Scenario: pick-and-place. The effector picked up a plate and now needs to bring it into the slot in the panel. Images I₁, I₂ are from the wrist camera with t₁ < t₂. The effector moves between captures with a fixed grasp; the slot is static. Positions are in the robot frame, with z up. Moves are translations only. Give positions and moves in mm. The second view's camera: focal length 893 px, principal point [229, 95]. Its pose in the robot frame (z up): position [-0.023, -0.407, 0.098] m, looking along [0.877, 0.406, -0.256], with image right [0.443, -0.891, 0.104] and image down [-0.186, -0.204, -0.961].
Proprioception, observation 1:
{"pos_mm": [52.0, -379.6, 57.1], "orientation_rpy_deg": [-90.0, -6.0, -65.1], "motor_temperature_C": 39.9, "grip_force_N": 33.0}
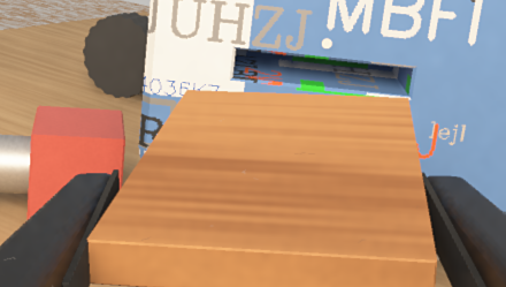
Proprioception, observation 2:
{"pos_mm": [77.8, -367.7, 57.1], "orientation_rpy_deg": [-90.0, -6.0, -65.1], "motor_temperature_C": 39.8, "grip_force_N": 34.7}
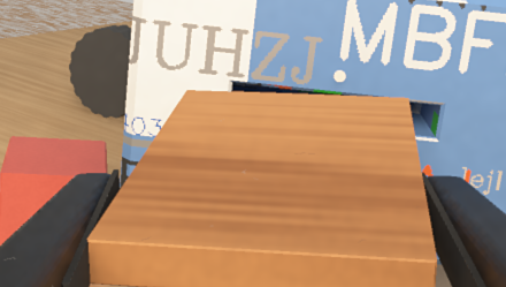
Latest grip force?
34.7 N

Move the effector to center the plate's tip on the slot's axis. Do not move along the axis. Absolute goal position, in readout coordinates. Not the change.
[81.0, -374.6, 54.6]

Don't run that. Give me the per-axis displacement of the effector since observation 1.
[25.8, 11.9, 0.0]
